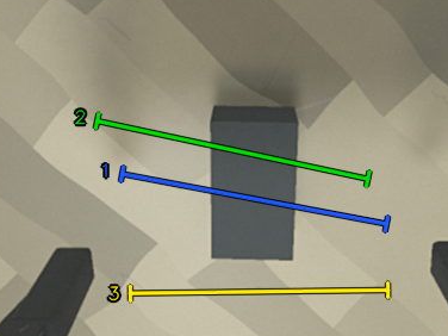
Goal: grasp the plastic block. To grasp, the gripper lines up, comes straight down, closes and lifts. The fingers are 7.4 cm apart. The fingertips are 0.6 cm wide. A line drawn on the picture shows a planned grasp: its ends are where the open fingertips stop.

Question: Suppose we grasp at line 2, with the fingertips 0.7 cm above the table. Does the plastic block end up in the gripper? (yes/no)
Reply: yes
